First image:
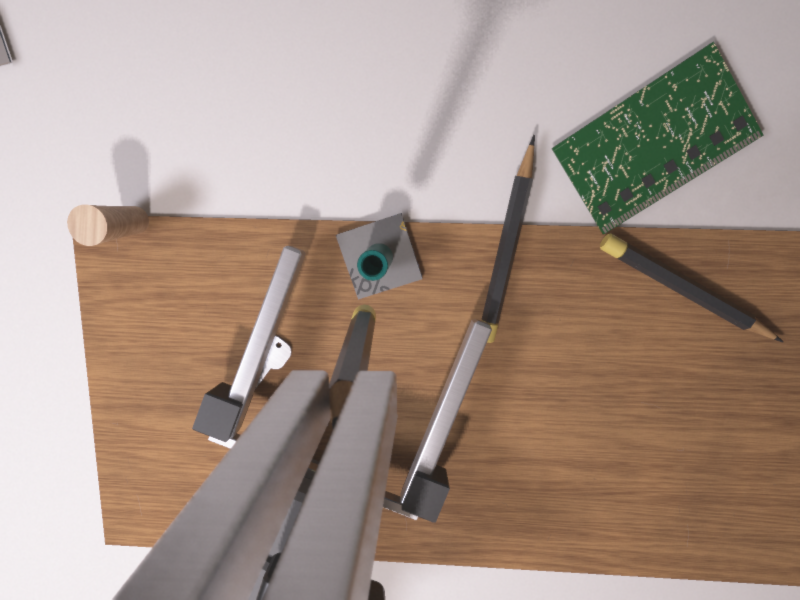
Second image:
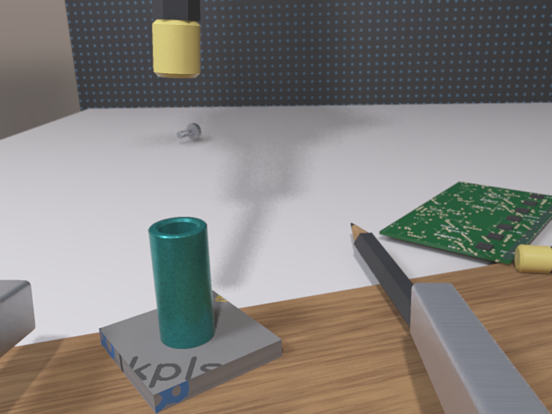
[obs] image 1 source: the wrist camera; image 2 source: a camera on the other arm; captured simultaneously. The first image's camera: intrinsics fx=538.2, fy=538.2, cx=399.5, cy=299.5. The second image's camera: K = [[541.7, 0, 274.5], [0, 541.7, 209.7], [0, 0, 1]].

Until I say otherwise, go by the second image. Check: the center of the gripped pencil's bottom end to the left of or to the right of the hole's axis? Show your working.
Leading end at [177, 76], hole at [177, 225]
Gap along the axis ≈ 42.9 mm
Pushed straight in, it lands at [191, 247]
Its miss has a component of 12.0 px to the right
Scale that way ≈ 3.73 px/mm
Offset = 12.0 / 3.73 = 3.2 mm
So: right

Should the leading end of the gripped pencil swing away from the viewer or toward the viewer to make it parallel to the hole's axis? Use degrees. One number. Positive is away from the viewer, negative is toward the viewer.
1

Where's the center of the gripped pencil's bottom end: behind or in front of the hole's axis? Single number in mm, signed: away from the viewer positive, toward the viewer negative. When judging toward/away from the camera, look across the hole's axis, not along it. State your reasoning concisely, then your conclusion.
Leading end at [177, 76], hole at [177, 225]
Gap along the axis ≈ 42.9 mm
Pushed straight in, it lands at [191, 247]
Its miss has a component of 22.5 px toward the viewer
Scale that way ≈ 1.33 px/mm
Offset = 22.5 / 1.33 = 16.9 mm
So: -16.9

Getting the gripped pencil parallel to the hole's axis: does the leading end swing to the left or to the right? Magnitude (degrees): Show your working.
Leading end at [177, 76]
10 mm back along its center line: [176, 31]
If it were straight, that would be at [173, 31]
The difference has a component of 3.1 px to the right
At about 4.48 px/mm, that's 3.1 / 4.48 = 0.7 mm
Its back end leans asin(0.7 / 10) = 4° that way, so its leading end points to the left
So: 4° right
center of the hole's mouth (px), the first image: [372, 265]
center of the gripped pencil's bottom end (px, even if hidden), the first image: [364, 315]
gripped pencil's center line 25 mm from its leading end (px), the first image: [361, 329]
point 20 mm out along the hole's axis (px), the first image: [367, 271]
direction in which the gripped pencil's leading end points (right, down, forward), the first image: [-0.01, -0.20, 0.98]
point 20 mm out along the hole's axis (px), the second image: [171, 157]
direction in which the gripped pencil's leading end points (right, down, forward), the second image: [-0.04, 0.95, 0.30]
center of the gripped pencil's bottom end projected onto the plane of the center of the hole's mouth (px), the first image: [374, 297]
